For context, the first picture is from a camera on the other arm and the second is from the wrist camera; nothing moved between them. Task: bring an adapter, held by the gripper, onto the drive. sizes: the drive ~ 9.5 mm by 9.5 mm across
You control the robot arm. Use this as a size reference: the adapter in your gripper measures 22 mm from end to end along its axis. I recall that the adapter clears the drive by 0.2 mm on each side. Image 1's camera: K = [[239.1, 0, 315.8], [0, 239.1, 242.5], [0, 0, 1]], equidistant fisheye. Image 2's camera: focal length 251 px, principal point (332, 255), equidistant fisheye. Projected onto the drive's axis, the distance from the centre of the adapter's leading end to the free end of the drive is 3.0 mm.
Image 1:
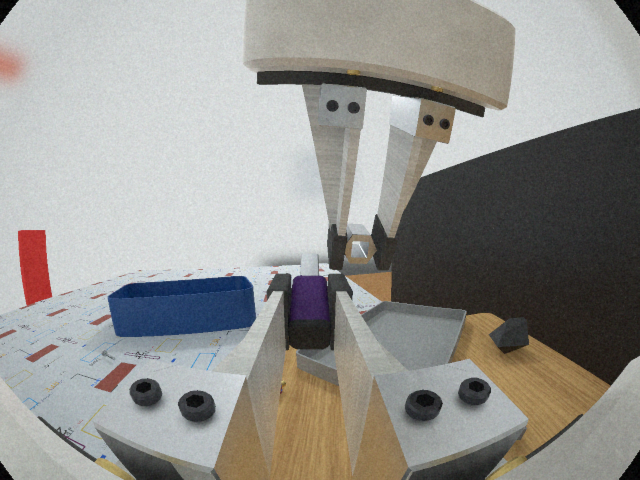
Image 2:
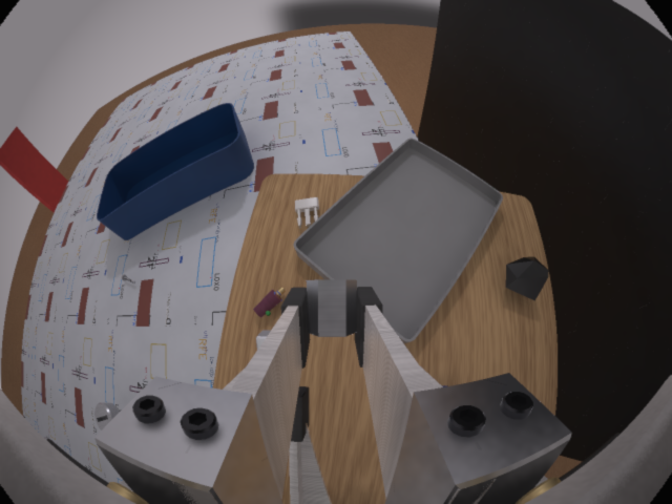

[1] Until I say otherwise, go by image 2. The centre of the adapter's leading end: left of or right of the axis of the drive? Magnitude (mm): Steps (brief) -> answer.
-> Leading end at (332, 332), drive at (268, 333)
Gap along the axis ≈ 3.0 mm
Pushed straight on, it lands at (332, 339)
Its miss has a component of 63.5 px right
Scale that way ≈ 2.29 px/mm
Offset = 63.5 / 2.29 = 27.7 mm
Answer: 27.7 mm right
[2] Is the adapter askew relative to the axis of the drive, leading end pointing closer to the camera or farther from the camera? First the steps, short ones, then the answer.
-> If it were straight, the adapter would be seen about 69° from end-on
It's seen about 79° from end-on
Its back end leans 79 - 69 = 10° farther from the camera, so its leading end points closer to the camera
Answer: closer
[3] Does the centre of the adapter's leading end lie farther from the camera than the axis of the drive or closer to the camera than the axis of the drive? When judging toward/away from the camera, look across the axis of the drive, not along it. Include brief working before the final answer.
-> Image 2: leading end at (332, 332), drive at (268, 333)
Image 1: leading end at (360, 249), drive at (309, 259)
Let g be the gap along the axis, d the offset away from image 2's camera, and s the offset to the right in image 2
s ≈ 27.7 mm
In image 2 it looks -1.8 mm out along the axis: 0.94 g + 0.35 d - 0.04 s = -1.8
In image 1 it looks 5.8 mm out along the axis: 0.57 g - 0.81 d - 0.14 s = 5.8
Solving: g = 2.9 mm, d = -9.9 mm
Answer: closer
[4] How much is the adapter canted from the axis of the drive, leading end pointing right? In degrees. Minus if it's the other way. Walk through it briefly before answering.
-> Leading end at (332, 332)
20 mm back along its center line: (331, 285)
If it were straight, that would be at (331, 286)
The difference has a component of 1.3 px right
At about 2.42 px/mm, that's 1.3 / 2.42 = 0.5 mm
Its back end leans asin(0.5 / 20) = 1° that way, so its leading end points left
Answer: -1
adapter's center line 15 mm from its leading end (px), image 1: (355, 240)
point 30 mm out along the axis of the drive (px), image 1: (309, 234)
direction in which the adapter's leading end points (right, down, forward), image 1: [0.03, 0.35, -0.94]
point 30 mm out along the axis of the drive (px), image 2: (264, 267)
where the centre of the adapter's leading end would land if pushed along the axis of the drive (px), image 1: (361, 252)
